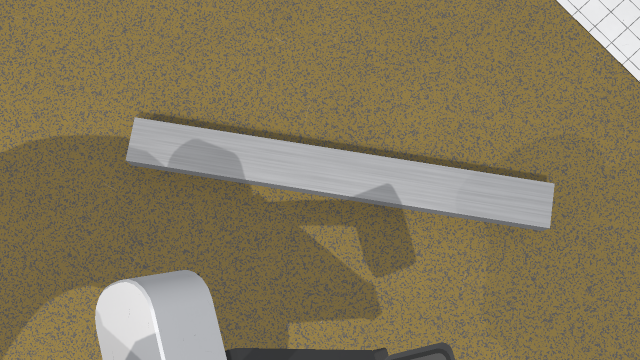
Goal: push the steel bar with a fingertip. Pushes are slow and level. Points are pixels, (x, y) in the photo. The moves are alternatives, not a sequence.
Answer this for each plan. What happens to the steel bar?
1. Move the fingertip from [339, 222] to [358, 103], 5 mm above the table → It slides, and turns counterclockwise by about 15° (seen from above).
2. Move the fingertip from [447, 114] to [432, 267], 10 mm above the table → It slides, and turns clockwise by about 30° (seen from above).
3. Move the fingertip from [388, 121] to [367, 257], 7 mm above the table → It slides, and turns clockwise by about 30° (seen from above).
